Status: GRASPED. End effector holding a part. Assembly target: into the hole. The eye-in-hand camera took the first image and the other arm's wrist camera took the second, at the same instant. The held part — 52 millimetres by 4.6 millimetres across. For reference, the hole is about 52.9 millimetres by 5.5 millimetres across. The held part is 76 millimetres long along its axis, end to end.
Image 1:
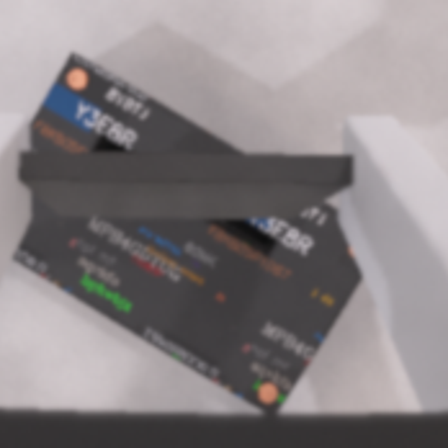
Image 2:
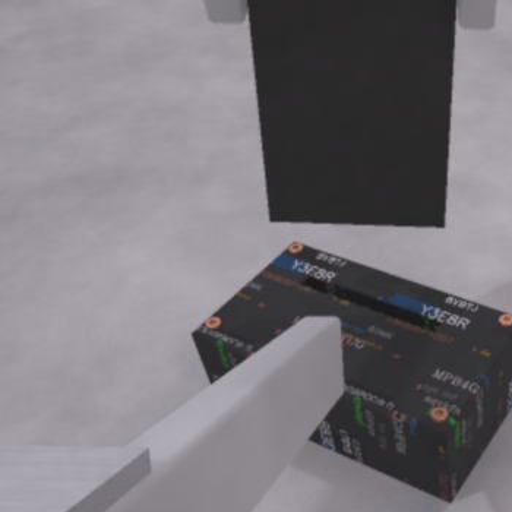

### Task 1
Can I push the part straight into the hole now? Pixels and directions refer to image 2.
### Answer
Not yet. Swing the part's rear end 6 degrees left and 7 degrees to the near side, pivoting on its leading end. Twist it 31 degrees clockwise, as seen from its rear end. Move the part 1.4 mm to the far side. Then slide it straight in.
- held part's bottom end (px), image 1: (176, 208)
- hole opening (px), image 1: (184, 195)
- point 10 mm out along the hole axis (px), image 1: (182, 196)
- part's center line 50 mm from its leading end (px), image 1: (182, 184)
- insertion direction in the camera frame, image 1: [0.14, -0.02, 0.99]
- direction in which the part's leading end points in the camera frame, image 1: [0.05, 0.12, 0.99]
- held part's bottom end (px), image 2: (358, 221)
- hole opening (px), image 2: (369, 301)
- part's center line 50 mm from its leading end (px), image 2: (354, 48)
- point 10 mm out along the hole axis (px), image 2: (366, 278)
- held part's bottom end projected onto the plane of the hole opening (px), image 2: (370, 304)
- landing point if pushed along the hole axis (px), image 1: (185, 200)
